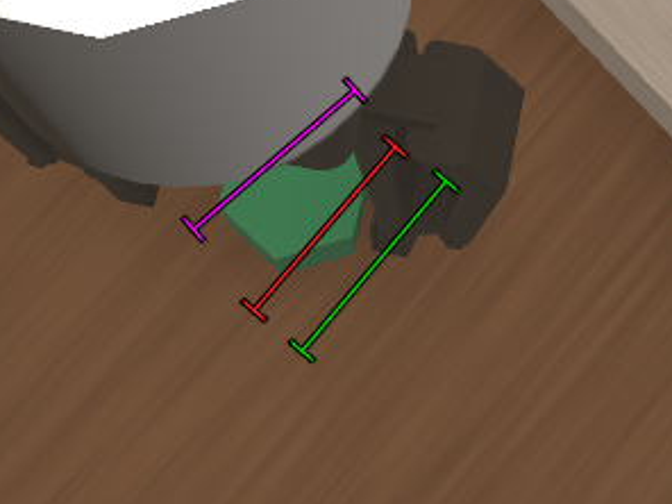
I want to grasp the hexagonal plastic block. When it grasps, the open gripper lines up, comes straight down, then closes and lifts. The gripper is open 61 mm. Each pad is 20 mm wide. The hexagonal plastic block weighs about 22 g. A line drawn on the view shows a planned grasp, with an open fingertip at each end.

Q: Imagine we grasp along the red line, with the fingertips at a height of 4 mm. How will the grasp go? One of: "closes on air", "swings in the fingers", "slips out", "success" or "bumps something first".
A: success
